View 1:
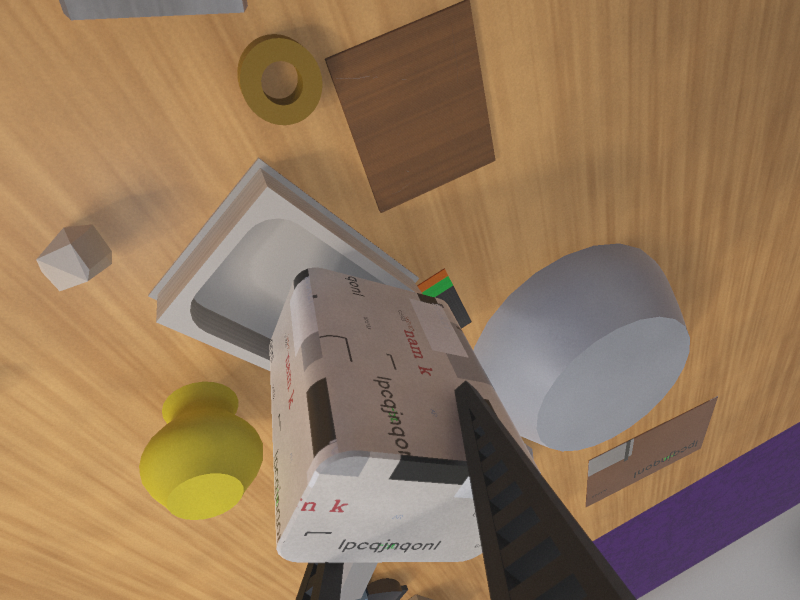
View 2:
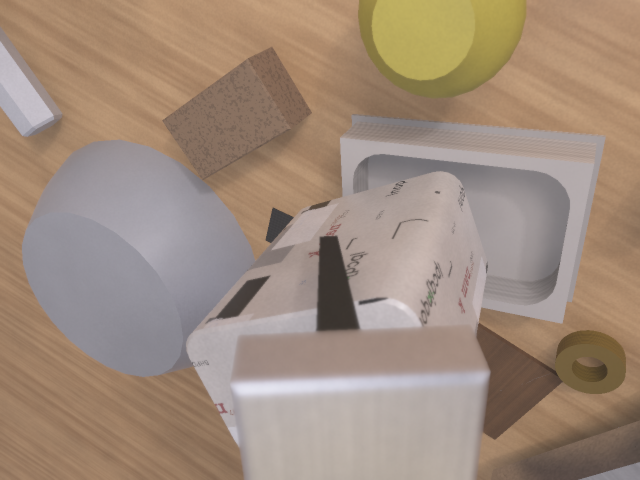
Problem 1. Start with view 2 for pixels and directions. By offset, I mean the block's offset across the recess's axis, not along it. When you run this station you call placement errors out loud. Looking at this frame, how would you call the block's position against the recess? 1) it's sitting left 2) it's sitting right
1
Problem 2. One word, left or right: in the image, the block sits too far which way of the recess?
left
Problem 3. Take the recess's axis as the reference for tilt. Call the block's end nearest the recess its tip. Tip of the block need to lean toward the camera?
Yes
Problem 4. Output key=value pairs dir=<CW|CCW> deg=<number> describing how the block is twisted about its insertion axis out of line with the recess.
dir=CCW deg=21
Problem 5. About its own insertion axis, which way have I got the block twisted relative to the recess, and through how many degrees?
Counterclockwise, through 21 degrees.
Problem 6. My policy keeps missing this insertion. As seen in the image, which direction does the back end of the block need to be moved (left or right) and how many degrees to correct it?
Left, 3 degrees
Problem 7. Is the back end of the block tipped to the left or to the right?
right
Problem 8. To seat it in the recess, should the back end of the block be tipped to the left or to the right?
left
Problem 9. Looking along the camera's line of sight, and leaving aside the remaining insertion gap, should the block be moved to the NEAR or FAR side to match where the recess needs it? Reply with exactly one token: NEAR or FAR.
NEAR
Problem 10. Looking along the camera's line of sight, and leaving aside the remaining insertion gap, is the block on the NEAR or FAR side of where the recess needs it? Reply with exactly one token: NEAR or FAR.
FAR
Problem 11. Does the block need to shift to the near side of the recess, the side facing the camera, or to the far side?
near
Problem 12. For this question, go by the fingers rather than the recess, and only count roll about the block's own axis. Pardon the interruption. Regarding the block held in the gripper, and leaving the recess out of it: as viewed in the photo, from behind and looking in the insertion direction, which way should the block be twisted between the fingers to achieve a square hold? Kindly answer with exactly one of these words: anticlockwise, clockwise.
clockwise
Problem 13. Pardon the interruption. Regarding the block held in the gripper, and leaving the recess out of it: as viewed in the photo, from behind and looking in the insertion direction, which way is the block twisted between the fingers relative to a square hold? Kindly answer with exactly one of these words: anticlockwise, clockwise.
anticlockwise
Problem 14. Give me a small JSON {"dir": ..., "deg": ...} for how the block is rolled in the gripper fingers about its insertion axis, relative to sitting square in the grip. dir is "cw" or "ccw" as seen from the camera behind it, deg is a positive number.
{"dir": "ccw", "deg": 21}
